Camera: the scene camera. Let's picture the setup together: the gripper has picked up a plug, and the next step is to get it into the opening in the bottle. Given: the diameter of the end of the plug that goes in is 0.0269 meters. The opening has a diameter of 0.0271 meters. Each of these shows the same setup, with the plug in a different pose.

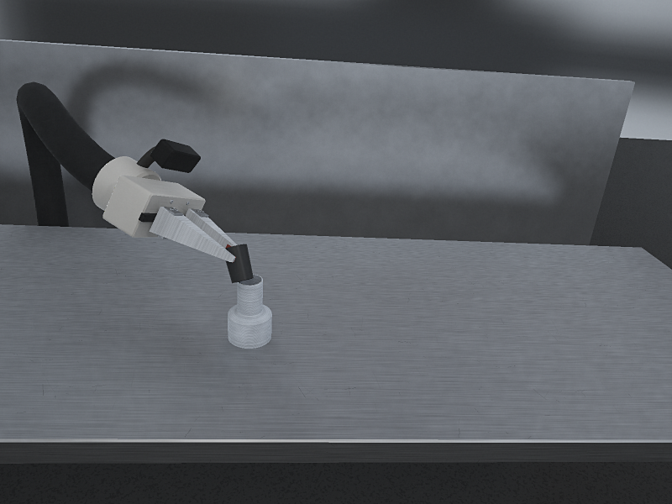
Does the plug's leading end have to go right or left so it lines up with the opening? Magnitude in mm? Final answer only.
Right, 8.3 mm
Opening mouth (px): [250, 279]
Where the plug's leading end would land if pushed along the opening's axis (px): [242, 286]
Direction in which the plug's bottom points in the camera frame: [0.24, 0.97, -0.04]

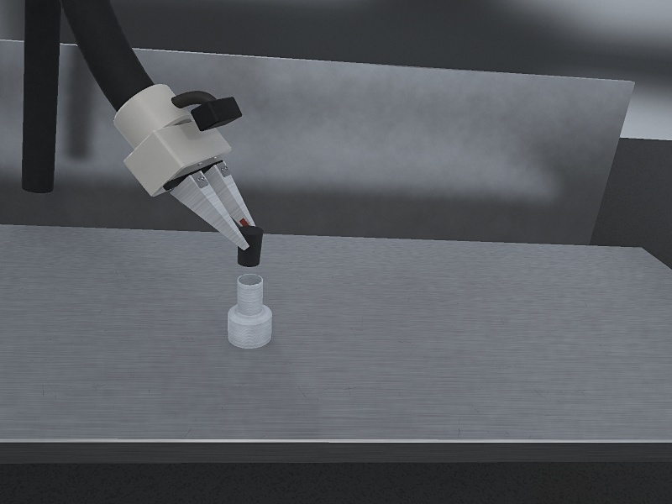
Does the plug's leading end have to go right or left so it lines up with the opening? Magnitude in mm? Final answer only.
Right, 2.0 mm
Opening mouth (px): [250, 279]
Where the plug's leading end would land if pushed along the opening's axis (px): [248, 281]
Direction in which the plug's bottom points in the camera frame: [-0.12, 0.92, 0.38]

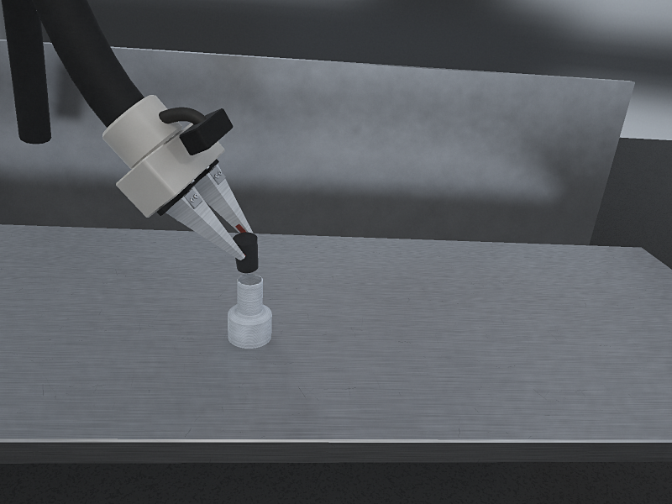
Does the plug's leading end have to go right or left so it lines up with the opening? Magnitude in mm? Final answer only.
Right, 3.0 mm
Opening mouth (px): [250, 279]
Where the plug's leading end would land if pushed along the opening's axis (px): [247, 275]
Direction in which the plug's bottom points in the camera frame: [-0.01, 0.83, 0.56]

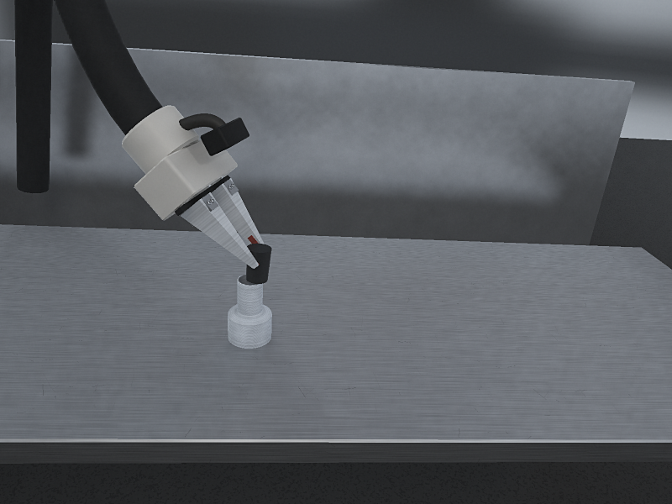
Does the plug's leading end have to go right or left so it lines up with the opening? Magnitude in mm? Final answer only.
Left, 7.9 mm
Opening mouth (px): [250, 279]
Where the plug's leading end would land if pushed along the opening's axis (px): [256, 280]
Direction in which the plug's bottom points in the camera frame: [-0.12, 0.92, 0.37]

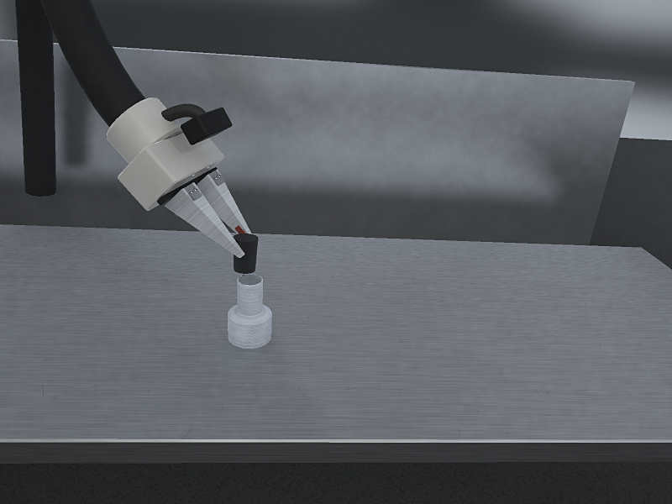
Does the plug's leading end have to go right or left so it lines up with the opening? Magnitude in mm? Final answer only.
Right, 6.5 mm
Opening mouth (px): [250, 279]
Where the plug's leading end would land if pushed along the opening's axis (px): [244, 278]
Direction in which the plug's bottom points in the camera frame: [-0.09, 0.93, 0.35]

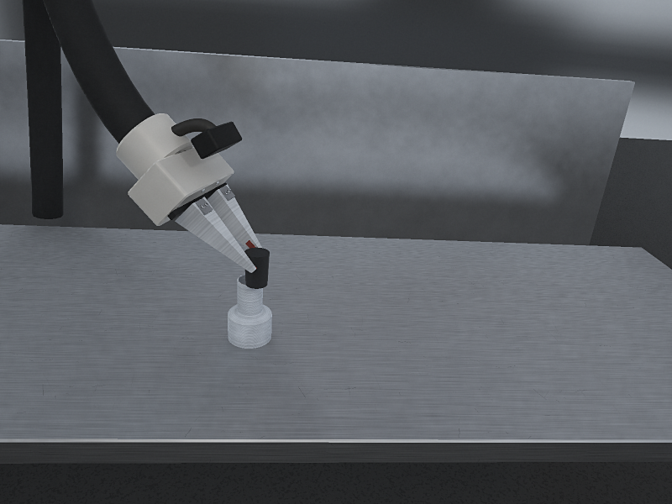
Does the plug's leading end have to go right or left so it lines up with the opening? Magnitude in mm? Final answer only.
Left, 7.5 mm
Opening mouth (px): [250, 279]
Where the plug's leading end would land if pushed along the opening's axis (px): [256, 284]
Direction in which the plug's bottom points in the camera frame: [-0.07, 0.92, 0.38]

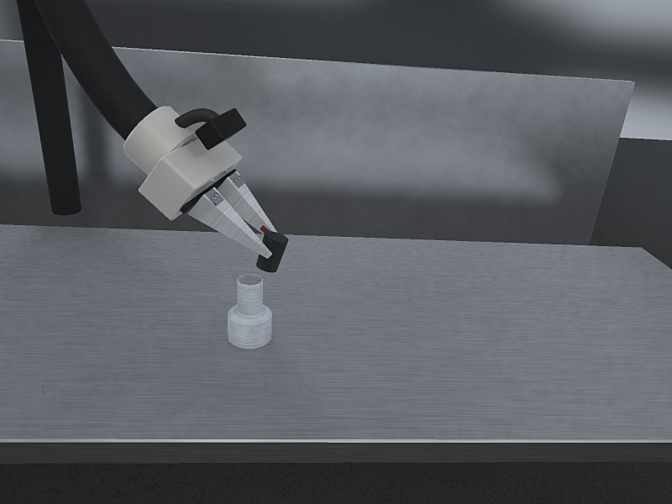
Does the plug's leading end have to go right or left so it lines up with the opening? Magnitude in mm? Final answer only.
Left, 18.8 mm
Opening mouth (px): [250, 279]
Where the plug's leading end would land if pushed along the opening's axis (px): [266, 281]
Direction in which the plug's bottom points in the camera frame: [-0.33, 0.89, 0.32]

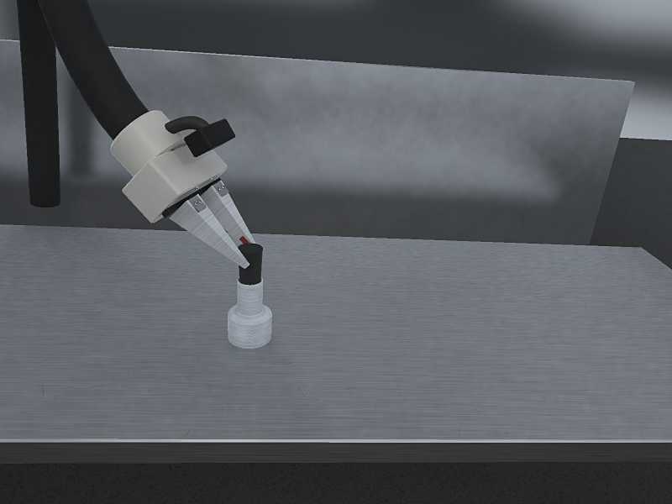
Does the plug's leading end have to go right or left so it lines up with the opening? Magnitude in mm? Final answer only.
0.0 mm
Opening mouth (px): [250, 279]
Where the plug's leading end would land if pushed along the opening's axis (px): [250, 279]
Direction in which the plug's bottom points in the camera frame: [-0.07, 0.91, 0.42]
